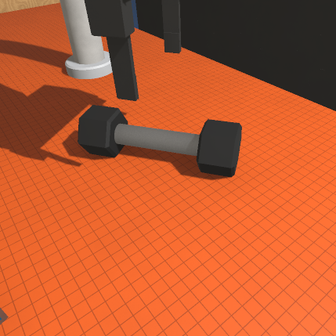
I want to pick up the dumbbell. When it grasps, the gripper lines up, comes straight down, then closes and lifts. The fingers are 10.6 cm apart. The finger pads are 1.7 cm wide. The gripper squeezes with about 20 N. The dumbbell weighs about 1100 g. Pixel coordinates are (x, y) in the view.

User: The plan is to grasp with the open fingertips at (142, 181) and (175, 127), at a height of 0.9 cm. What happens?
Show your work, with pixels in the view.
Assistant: Way in: clear.
The fingers overlap it by 2.9 cm from their tips.
Width at the pads: 2.4 cm
Once gripped, the pads press on it head-on.
Weight: about 1100 g
Center of mass: (159, 139), 0.1 cm horizontally from the middle of where it's gripped
The pads can hold that.
Answer: It's held firmly, and lifts cleanly.
